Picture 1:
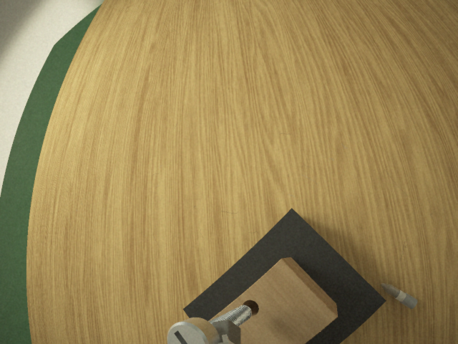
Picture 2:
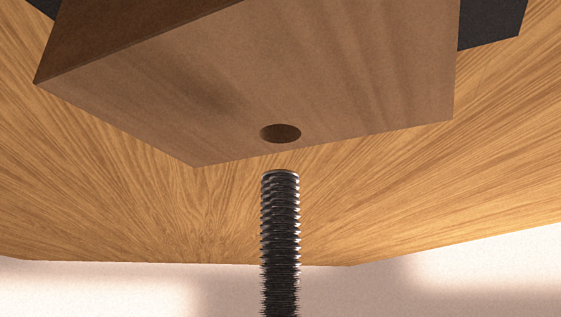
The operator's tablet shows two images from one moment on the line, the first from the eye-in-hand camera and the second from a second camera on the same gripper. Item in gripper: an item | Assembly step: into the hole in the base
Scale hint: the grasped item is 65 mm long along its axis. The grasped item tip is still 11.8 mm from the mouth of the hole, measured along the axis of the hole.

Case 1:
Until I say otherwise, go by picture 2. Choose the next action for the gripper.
It's lined up and straight, so push it straight in.
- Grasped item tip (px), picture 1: (244,312)
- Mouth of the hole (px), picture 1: (250,308)
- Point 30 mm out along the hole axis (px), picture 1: (232,319)
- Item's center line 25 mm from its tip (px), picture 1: (227,322)
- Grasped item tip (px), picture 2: (280,175)
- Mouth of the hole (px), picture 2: (280,134)
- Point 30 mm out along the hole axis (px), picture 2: (280,249)
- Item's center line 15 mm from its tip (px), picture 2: (280,235)
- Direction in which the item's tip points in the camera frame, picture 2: [0.00, -0.92, 0.39]
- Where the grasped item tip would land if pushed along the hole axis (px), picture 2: (280,133)
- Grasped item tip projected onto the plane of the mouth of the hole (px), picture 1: (250,308)
